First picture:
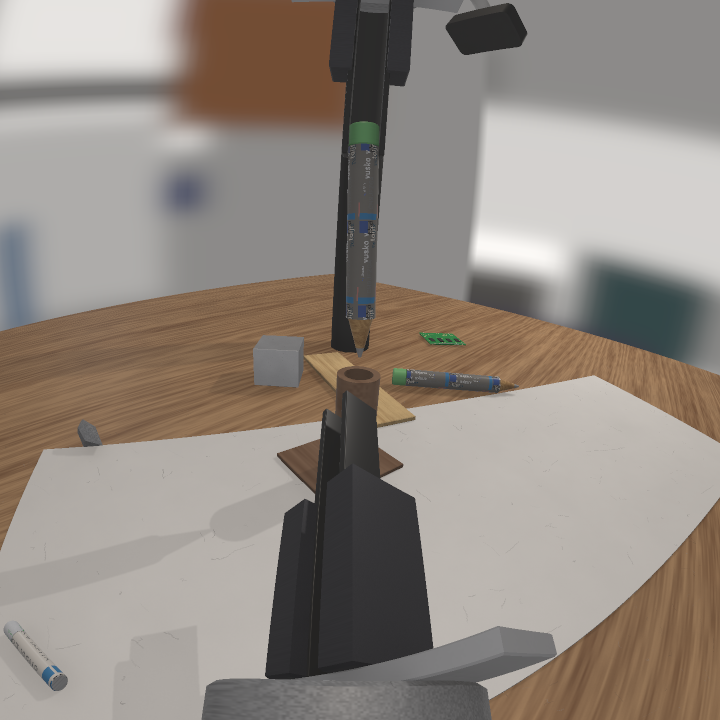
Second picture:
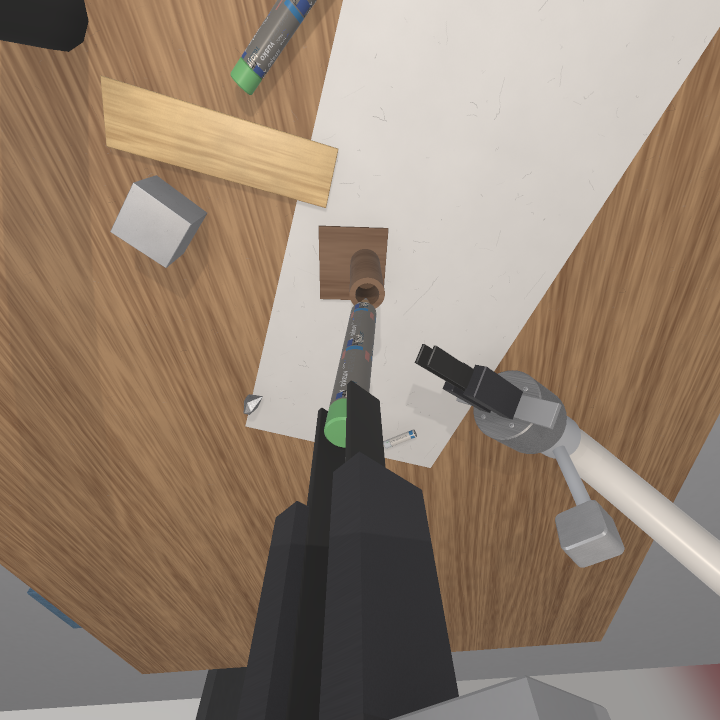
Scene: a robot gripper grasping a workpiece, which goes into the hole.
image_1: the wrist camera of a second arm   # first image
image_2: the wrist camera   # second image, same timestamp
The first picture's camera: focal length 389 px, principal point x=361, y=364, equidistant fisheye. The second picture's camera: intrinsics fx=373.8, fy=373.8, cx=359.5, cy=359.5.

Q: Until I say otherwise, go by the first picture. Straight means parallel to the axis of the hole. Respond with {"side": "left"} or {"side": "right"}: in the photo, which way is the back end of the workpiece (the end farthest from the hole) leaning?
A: {"side": "left"}
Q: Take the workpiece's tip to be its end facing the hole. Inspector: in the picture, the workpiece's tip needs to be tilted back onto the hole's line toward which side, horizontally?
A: Left
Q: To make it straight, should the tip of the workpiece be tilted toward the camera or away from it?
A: The tip should be tilted 4° away from the camera.
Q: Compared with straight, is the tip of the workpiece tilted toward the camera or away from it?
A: The tip is tilted 4° toward the camera.
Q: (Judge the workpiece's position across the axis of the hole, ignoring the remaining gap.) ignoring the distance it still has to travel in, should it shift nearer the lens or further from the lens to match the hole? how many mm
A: nearer the lens, 1.8 mm
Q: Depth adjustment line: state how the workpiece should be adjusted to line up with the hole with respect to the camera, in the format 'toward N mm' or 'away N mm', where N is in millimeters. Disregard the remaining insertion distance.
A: toward 1.8 mm
